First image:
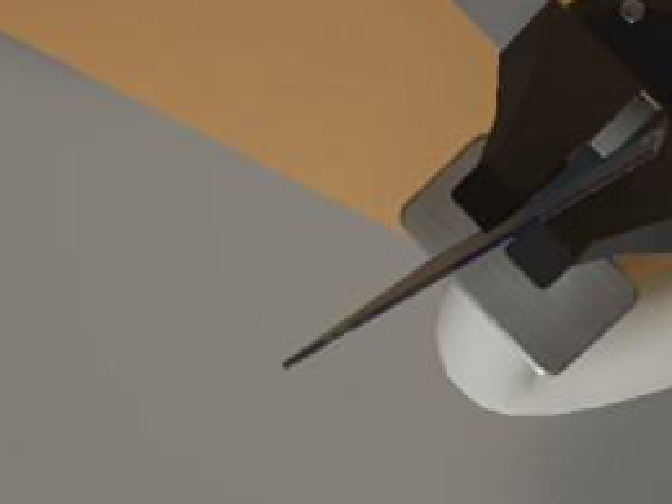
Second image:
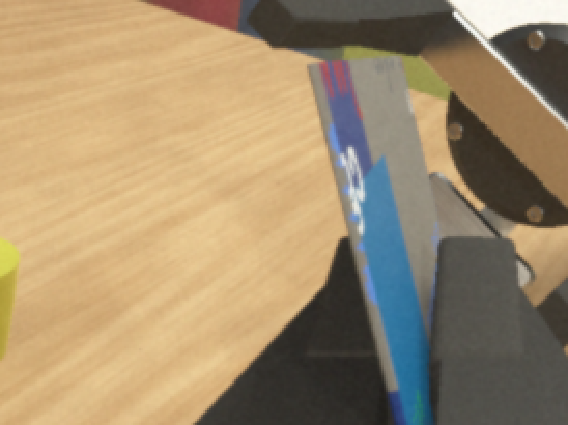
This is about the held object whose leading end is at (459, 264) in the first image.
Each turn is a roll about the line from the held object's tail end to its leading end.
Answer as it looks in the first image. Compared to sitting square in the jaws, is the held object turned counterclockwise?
no
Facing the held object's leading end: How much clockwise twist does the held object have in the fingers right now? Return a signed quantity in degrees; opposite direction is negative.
13
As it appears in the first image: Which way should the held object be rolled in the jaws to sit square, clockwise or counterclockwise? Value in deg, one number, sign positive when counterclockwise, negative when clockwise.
13
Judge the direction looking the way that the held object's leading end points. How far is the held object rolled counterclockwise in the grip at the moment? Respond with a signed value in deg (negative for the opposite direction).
13
